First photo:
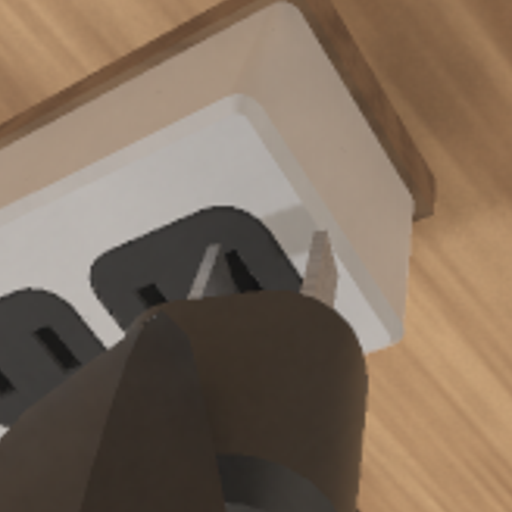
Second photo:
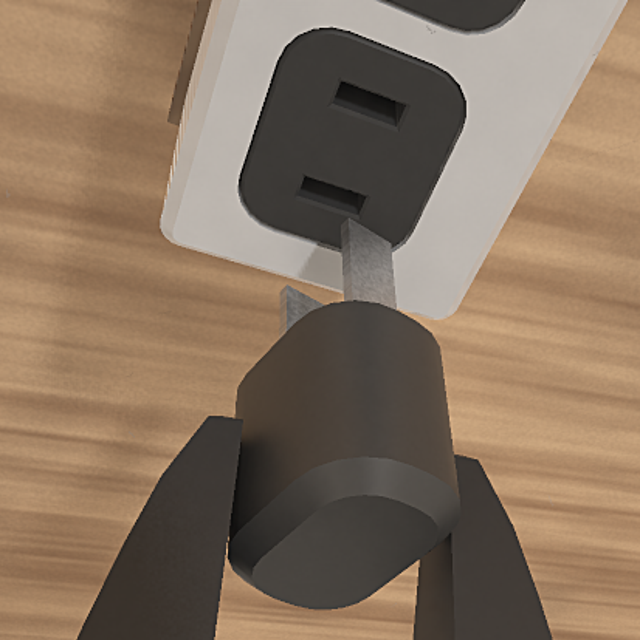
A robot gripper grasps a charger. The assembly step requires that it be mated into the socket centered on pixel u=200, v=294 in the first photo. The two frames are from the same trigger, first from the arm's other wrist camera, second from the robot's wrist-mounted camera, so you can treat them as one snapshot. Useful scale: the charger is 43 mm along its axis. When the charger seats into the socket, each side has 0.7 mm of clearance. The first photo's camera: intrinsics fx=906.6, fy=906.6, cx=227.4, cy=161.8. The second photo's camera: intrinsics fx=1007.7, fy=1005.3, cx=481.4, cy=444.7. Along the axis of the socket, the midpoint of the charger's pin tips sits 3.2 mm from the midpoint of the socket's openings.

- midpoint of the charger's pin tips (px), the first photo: (273, 258)
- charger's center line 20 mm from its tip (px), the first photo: (242, 369)
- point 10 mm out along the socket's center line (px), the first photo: (180, 347)
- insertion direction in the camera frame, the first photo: [0.21, -0.50, 0.84]
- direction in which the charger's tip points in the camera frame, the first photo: [0.20, -0.45, 0.87]
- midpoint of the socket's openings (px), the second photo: (350, 153)
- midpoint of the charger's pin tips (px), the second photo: (334, 266)
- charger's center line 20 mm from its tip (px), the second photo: (338, 383)
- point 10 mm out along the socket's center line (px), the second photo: (351, 202)
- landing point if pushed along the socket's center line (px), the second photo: (334, 250)
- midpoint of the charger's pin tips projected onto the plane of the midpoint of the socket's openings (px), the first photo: (278, 243)
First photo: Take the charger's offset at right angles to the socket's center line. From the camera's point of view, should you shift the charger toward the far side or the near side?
The far side
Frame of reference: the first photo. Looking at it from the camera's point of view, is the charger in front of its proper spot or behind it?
front
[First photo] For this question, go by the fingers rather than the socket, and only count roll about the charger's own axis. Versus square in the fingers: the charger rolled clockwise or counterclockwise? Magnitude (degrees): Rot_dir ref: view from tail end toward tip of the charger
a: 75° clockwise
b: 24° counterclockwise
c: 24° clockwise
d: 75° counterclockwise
c
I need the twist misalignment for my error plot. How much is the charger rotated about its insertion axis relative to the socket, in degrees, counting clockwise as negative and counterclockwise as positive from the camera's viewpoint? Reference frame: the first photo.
-17°
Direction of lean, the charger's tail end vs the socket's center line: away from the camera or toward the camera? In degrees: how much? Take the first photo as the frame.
3° toward
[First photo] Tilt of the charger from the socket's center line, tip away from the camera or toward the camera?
away
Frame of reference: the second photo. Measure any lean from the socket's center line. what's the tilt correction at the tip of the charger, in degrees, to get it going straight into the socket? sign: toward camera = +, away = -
-3°
